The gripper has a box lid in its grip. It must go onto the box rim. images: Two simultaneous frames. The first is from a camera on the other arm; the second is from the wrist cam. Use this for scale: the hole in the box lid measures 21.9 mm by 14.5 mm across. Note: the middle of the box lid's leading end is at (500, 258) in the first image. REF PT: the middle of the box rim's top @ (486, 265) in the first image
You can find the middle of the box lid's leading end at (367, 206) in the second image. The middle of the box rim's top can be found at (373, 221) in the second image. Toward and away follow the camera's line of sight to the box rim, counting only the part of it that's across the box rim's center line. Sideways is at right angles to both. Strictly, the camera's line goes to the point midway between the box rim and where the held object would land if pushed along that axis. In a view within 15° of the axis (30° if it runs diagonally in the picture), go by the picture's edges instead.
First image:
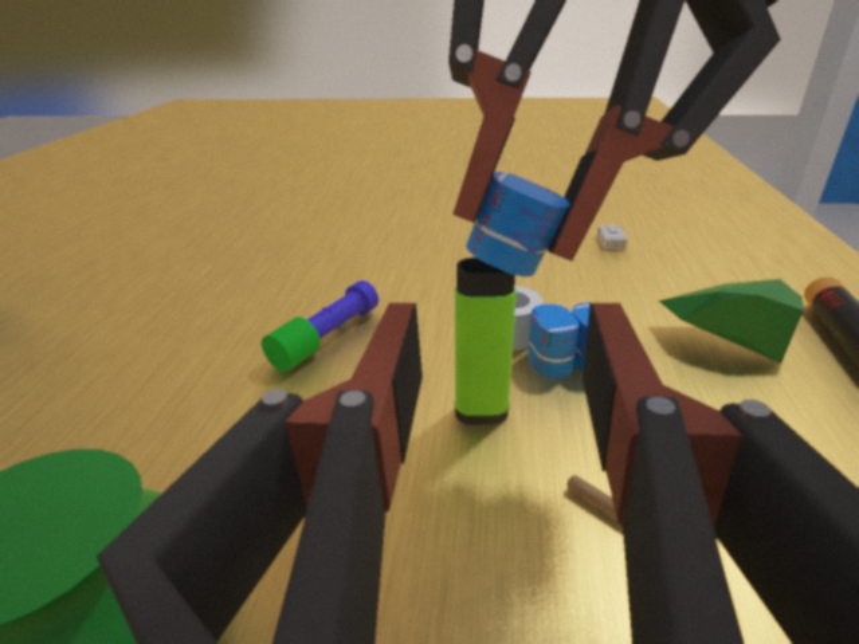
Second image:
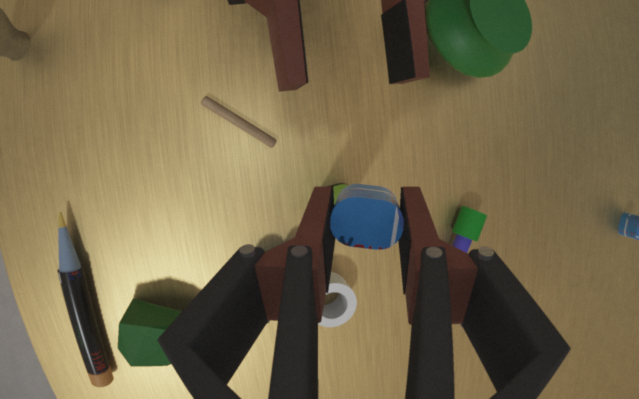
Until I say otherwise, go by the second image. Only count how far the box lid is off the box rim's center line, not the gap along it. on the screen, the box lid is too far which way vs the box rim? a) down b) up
b

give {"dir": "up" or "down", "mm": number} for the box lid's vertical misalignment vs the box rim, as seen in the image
{"dir": "up", "mm": 4}

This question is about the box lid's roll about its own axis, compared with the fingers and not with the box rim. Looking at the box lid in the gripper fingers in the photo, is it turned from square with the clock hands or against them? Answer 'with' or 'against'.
with

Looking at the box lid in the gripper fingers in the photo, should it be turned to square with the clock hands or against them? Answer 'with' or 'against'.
against

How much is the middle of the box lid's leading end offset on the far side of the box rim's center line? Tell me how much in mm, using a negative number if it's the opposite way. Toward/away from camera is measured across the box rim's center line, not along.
-9

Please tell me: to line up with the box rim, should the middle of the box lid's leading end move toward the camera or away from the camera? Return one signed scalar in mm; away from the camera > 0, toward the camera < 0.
+9

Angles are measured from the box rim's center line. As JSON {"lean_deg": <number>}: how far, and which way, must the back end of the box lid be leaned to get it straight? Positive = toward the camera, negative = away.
{"lean_deg": -15}

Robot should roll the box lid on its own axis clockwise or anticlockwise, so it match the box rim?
anticlockwise
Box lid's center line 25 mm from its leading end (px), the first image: (530, 189)
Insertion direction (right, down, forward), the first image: [0.03, 0.85, 0.53]
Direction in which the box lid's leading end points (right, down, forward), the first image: [-0.31, 0.80, 0.51]
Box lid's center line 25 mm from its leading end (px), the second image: (366, 223)
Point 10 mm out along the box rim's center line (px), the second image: (382, 226)
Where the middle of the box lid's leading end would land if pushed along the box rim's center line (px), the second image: (361, 203)
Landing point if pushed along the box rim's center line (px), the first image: (499, 276)

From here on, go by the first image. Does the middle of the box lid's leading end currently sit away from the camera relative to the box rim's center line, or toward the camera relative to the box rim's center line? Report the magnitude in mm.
Toward, 9 mm

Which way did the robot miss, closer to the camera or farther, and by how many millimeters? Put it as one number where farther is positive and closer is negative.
-9 mm
